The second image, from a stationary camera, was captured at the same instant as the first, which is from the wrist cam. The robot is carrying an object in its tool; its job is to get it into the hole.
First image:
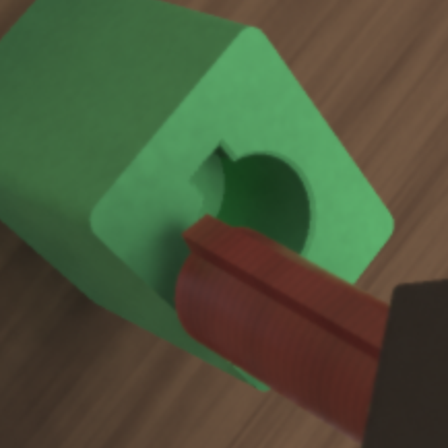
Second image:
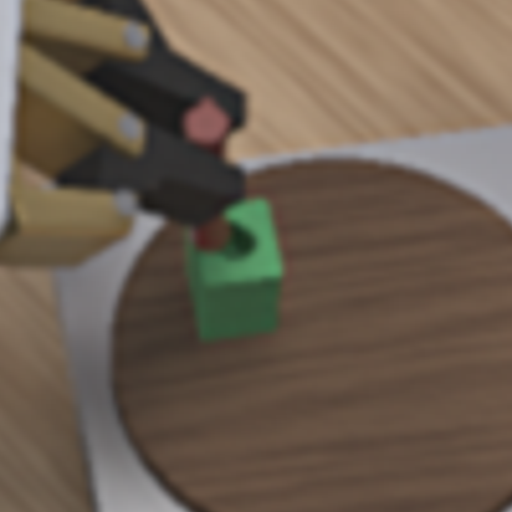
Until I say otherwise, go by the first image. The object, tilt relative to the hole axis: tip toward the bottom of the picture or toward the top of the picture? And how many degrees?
up, 4°

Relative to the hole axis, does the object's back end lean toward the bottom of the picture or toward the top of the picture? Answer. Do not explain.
down

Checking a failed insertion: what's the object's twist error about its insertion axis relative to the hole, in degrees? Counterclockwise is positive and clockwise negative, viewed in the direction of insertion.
-12°

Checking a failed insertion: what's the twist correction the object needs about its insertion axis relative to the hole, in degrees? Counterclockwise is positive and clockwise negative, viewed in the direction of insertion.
12°

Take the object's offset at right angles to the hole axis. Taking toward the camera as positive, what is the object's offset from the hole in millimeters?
2.2 mm

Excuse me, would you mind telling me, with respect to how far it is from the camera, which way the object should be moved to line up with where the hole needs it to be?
Farther from the camera

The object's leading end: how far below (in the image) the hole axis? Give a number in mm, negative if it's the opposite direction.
4.1

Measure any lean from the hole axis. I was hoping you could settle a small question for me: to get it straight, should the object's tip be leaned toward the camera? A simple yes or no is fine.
No
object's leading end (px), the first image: (229, 288)
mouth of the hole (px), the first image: (260, 223)
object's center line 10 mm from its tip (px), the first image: (346, 357)
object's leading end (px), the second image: (209, 235)
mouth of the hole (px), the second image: (234, 242)
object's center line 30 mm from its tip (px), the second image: (207, 150)
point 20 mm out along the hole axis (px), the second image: (238, 178)
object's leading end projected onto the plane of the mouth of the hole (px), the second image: (209, 242)
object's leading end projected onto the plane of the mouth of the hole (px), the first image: (205, 276)

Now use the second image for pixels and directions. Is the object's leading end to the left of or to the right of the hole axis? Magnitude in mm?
left, 4.7 mm

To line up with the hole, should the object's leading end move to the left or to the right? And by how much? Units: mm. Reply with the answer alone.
right, 4.7 mm

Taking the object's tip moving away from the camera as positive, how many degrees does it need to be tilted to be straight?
-5°

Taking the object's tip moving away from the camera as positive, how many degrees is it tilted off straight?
5°

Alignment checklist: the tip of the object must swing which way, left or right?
left

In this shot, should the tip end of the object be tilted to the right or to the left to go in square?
It should be tilted to the left.
